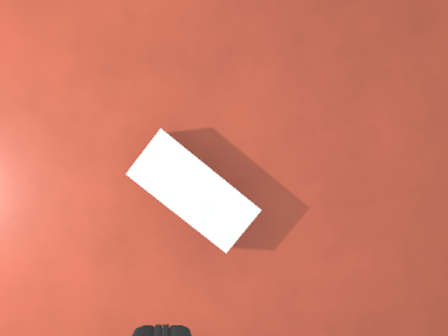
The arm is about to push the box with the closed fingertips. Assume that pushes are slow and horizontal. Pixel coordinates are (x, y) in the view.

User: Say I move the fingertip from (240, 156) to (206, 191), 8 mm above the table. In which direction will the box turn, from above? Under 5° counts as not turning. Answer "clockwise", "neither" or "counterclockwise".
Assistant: clockwise
